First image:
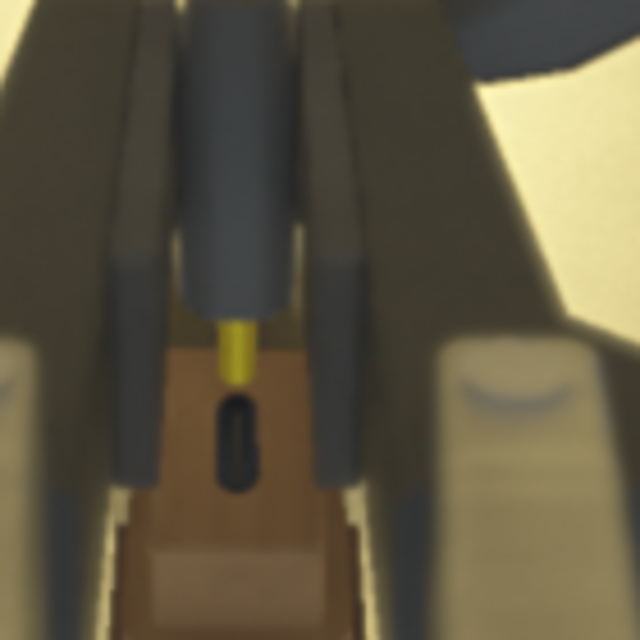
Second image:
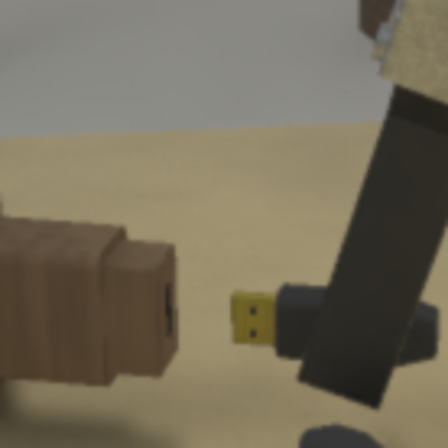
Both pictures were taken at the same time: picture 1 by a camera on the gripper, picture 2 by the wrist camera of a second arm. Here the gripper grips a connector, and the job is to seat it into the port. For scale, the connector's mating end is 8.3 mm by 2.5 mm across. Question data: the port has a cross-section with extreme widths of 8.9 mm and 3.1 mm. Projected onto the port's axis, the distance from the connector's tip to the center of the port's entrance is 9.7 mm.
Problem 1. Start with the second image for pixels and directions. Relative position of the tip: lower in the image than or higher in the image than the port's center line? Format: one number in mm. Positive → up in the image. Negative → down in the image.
-0.2

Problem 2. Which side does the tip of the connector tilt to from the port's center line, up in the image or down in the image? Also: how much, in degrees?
0 degrees

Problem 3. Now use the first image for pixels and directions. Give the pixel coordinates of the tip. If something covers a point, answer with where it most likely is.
(237, 340)

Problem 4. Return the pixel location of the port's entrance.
(237, 442)

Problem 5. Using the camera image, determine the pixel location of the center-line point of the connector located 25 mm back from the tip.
(236, 49)

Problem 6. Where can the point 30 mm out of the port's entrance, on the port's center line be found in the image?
(237, 109)

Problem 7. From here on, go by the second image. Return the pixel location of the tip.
(232, 317)

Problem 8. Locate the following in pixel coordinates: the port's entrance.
(168, 310)

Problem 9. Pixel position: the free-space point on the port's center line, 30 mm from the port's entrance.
(367, 326)

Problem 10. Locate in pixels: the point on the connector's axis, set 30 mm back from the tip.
(431, 333)

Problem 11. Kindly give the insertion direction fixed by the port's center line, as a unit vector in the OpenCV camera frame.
[-1.00, -0.09, 0.04]

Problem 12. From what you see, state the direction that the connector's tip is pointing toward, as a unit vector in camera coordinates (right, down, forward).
[-1.00, -0.08, 0.04]

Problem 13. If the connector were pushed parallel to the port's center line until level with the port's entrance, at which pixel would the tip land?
(168, 311)

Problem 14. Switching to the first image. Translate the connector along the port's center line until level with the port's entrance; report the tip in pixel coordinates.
(237, 440)
